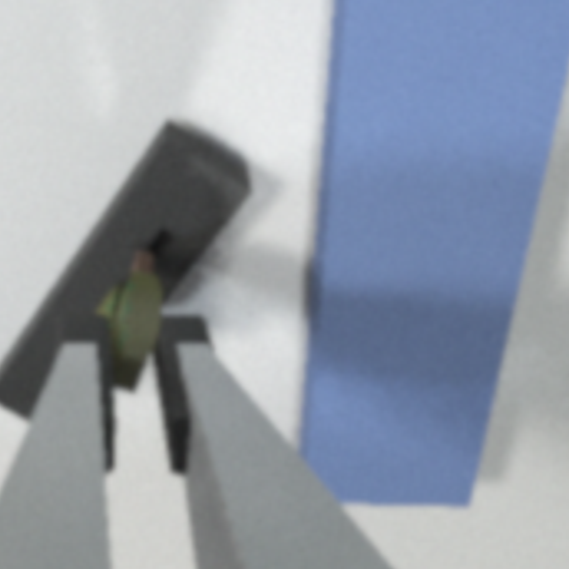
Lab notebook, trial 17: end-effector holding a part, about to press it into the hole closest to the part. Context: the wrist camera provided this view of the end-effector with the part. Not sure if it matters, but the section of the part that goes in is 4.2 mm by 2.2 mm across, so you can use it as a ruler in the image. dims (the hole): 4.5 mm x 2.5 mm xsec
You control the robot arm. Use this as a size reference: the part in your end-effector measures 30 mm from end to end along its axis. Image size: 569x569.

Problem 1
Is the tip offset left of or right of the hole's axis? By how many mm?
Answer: 2.5 mm left
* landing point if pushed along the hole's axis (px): (142, 255)
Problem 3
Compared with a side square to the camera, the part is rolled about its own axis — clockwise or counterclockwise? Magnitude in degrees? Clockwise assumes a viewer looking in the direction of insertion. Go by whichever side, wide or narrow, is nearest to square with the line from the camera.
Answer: Hard to tell from this view: probably between 26° clockwise and 4° counterclockwise. A closer look or another angle would help.
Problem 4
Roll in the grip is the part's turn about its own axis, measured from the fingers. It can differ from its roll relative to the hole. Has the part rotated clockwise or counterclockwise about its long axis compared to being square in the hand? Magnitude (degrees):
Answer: Unclear from this view: probably between 30° clockwise and 1° counterclockwise. I'd look again from closer, or from another side.
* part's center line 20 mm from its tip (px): (134, 332)
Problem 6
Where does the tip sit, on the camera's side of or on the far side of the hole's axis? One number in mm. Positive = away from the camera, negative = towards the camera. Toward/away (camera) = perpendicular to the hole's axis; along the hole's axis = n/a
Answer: 2.4
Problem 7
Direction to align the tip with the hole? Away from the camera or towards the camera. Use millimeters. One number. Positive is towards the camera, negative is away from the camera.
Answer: 2.4
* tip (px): (141, 264)
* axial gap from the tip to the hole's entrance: 3.0 mm
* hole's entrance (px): (160, 242)
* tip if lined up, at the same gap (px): (159, 251)
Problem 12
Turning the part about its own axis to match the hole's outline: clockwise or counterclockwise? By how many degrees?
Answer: Unclear from this view: probably between 29° clockwise and 2° counterclockwise. I'd look again from closer, or from another side.
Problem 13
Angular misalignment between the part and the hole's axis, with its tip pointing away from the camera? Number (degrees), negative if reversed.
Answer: 0
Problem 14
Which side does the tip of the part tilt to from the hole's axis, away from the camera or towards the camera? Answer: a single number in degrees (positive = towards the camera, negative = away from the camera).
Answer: 0
